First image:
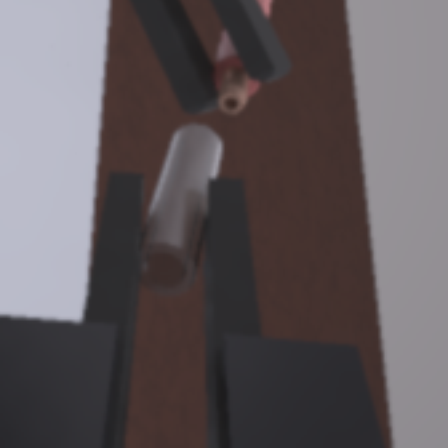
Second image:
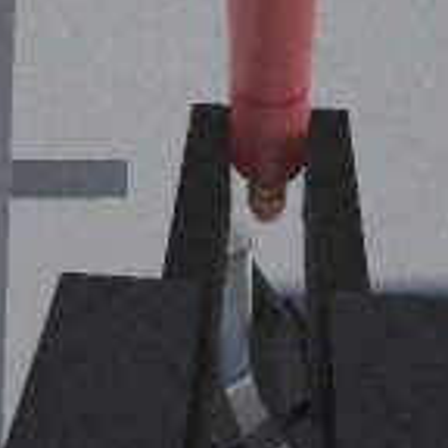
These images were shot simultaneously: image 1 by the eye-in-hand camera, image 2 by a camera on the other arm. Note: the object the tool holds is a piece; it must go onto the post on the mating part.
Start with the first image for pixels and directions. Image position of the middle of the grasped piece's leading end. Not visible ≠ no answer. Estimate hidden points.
(197,145)
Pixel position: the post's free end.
(230,103)
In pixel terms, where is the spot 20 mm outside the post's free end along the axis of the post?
(223,141)
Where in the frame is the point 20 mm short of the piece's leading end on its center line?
(185,190)
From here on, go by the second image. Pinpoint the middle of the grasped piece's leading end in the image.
(222,241)
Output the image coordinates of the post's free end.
(266,210)
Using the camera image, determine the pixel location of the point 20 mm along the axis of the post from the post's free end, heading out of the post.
(265,267)
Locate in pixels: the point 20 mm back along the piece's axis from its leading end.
(224,292)
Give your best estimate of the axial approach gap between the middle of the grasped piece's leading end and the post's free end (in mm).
13
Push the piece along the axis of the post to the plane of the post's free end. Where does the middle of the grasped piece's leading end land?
(221,203)
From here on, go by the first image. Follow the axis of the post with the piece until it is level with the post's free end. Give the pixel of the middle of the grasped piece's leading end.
(203,120)
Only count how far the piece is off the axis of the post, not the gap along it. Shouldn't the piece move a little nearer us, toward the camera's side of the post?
Yes
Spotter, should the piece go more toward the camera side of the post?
Yes
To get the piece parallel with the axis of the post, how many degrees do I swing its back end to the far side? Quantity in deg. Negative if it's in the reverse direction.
0
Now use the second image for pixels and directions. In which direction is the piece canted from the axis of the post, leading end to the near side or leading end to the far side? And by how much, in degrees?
0°
